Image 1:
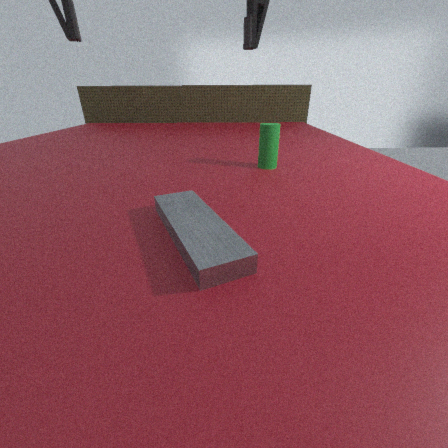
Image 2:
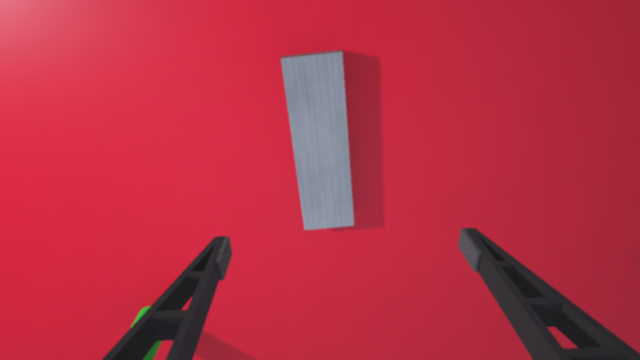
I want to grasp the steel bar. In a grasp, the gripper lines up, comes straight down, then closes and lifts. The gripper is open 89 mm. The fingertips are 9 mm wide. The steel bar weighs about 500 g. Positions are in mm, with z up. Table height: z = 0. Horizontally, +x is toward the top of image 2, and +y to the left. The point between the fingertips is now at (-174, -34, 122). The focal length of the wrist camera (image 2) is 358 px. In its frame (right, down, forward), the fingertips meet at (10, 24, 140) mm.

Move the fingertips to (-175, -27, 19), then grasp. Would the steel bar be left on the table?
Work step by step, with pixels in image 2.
Open fingertips: (252, 153) and (388, 149)
Their height above the table: 19 mm
Way in: clear.
Between the pads: nothing. They close 5 mm short of it.
Answer: Yes.

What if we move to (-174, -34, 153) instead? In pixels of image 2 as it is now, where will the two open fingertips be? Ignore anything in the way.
(211, 302) and (495, 292)

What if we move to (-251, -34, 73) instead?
(261, 302) and (408, 297)

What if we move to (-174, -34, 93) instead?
(244, 208) and (435, 201)

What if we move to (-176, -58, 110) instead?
(292, 232) and (502, 225)

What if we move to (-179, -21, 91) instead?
(218, 214) and (406, 208)

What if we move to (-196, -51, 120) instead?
(277, 286) and (488, 279)

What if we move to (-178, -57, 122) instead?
(289, 252) and (513, 244)

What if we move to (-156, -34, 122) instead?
(226, 203) and (467, 195)
